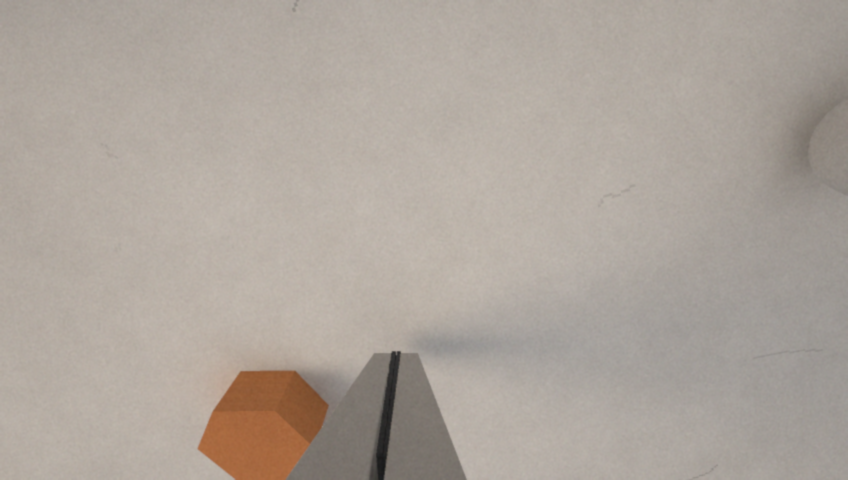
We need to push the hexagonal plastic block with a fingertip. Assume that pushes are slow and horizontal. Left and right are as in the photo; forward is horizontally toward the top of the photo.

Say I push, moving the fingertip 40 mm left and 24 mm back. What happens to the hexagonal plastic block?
It slides along with almost no turn.
